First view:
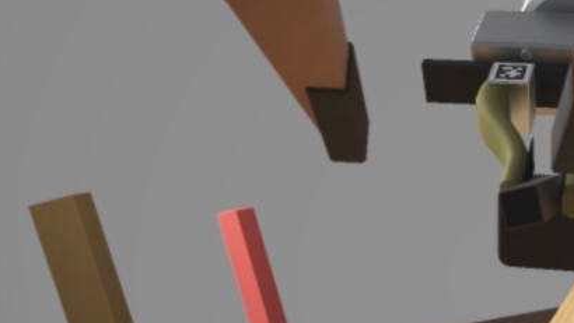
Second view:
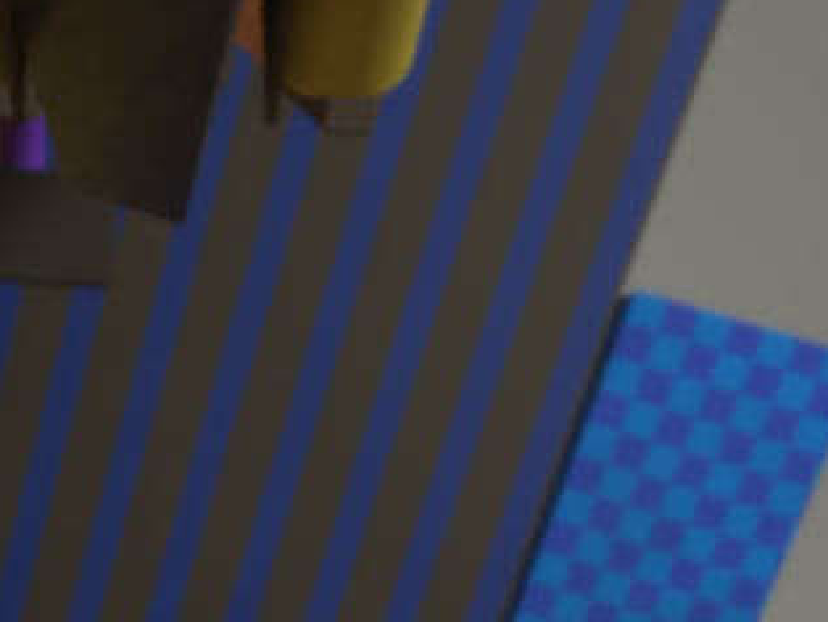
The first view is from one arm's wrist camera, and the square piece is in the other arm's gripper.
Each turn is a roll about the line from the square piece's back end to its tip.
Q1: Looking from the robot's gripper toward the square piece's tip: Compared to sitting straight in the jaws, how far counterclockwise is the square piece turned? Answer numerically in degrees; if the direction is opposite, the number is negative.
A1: -16.0
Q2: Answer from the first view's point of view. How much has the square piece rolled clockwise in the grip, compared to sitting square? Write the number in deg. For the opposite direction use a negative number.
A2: -16.0
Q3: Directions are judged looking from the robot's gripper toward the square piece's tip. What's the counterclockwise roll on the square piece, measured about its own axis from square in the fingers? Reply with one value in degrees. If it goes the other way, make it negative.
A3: -16.0
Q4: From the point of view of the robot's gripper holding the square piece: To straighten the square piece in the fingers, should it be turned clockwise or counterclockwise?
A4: counterclockwise
